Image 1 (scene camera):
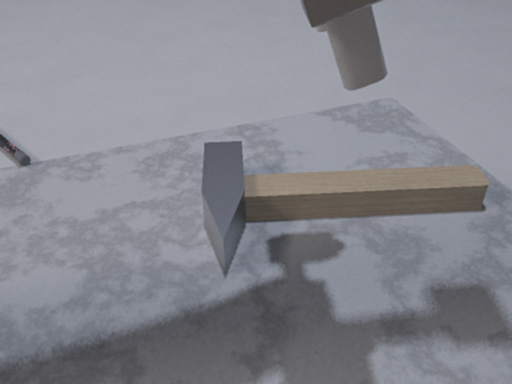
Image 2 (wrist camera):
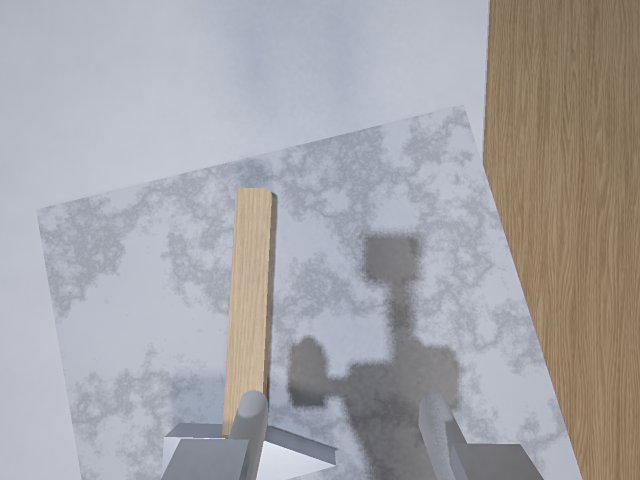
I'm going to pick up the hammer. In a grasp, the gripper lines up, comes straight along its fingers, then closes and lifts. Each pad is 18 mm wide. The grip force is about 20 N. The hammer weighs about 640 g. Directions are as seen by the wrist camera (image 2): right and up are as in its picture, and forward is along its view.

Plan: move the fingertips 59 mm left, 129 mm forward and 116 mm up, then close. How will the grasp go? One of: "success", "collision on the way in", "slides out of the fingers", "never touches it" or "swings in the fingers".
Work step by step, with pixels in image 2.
Open fingertips: [208, 173] and [292, 174]
Their height above the table: 28 mm
Way in: clear.
Between the pads: nothing. They close 9 mm to the side of it.
Answer: never touches it
